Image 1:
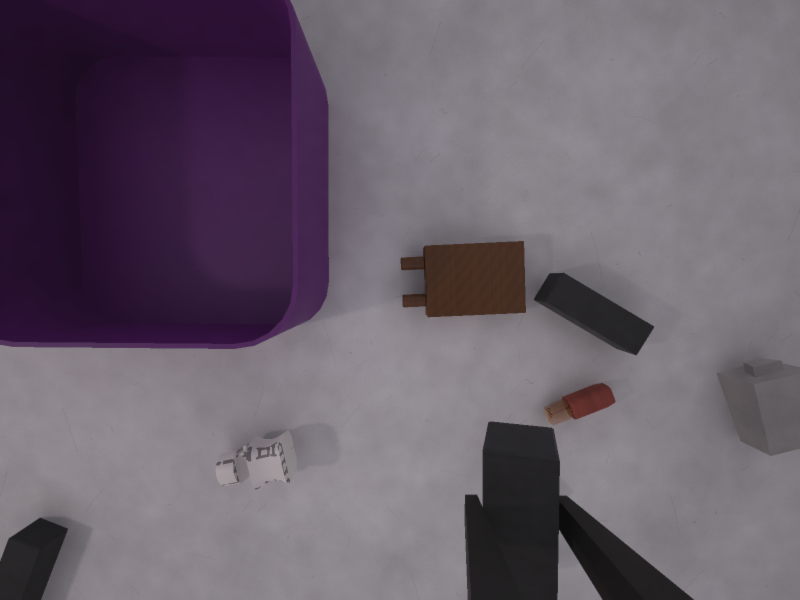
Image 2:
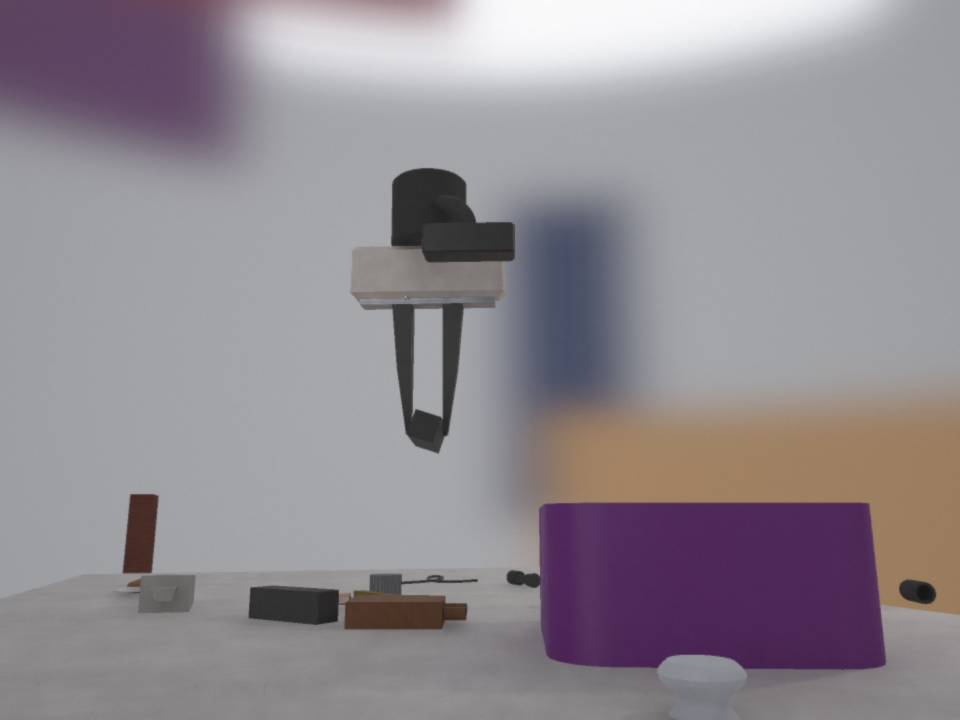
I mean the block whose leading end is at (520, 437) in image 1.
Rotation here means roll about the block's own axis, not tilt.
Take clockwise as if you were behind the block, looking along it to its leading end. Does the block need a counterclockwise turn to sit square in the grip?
No
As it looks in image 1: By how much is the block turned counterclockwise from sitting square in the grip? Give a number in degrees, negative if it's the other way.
-18
